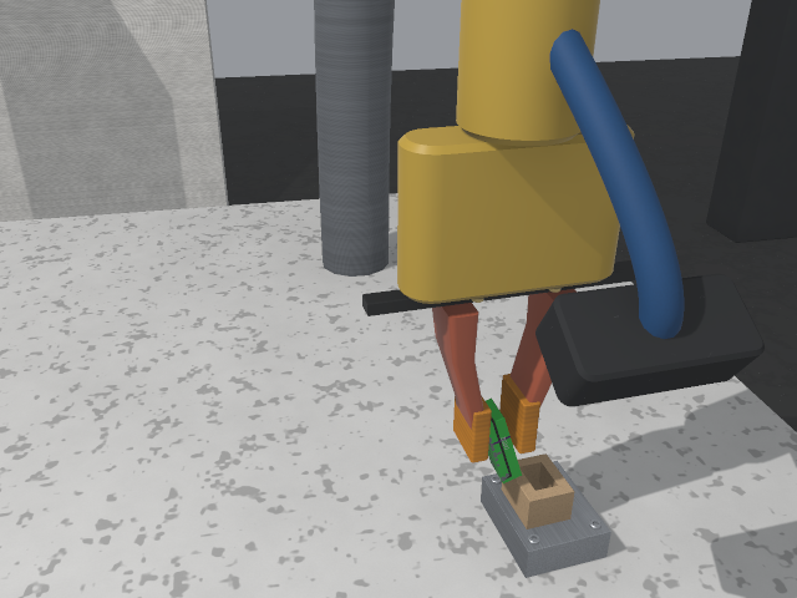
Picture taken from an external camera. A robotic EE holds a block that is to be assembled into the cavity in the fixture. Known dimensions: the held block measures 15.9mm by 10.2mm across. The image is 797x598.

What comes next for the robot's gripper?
Swing the block's top 16 degrees to the right and 10 degrees away from the viewer, pivoting on its lower end. Move the block 15.7 mm to the right. Then guide it straight in.
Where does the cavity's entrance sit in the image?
(538, 476)
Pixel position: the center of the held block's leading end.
(506, 469)
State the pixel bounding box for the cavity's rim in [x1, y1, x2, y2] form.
[518, 462, 558, 490]
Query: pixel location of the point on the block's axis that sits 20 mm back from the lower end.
(497, 441)
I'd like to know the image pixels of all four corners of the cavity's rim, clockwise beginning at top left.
(518, 466), (541, 462), (558, 485), (535, 490)
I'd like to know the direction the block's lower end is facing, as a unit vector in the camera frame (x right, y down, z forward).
[0.29, 0.79, 0.53]
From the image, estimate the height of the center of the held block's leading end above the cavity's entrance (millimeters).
1.7 mm
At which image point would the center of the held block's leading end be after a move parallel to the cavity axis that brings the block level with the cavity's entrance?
(506, 472)
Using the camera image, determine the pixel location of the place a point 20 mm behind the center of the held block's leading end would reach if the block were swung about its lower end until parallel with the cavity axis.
(509, 436)
